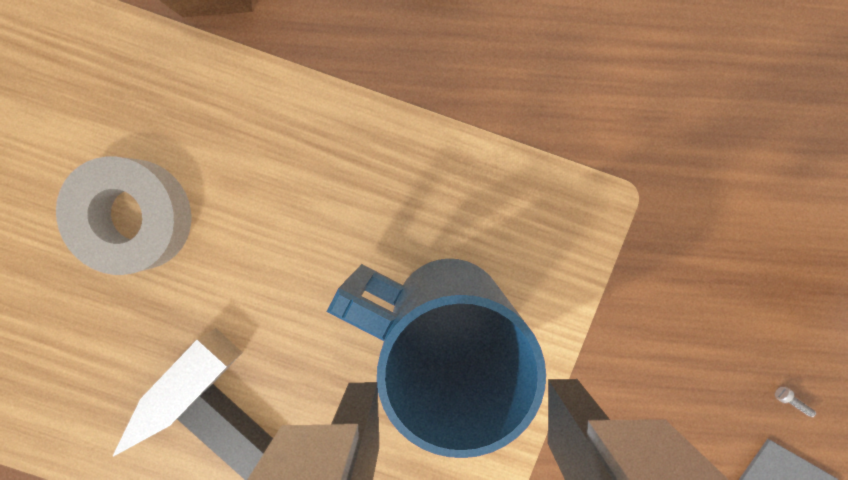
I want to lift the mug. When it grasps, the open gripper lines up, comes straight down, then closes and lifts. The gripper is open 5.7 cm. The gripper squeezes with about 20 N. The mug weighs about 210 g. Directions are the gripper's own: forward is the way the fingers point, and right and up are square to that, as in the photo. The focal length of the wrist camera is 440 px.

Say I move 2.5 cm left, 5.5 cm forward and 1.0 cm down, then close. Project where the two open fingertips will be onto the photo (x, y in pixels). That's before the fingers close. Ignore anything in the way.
(340, 377) and (462, 375)

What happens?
It's held firmly, and lifts cleanly.

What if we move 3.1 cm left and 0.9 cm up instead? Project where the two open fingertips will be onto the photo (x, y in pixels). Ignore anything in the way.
(284, 391) and (454, 388)

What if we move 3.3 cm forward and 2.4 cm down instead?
(389, 430) and (526, 428)

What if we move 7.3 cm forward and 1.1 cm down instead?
(395, 362) and (508, 360)

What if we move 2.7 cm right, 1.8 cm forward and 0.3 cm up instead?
(455, 381) and (607, 379)

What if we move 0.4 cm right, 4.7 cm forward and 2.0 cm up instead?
(398, 317) and (528, 315)

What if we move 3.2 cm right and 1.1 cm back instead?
(477, 430) and (661, 427)

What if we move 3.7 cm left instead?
(270, 416) and (439, 413)
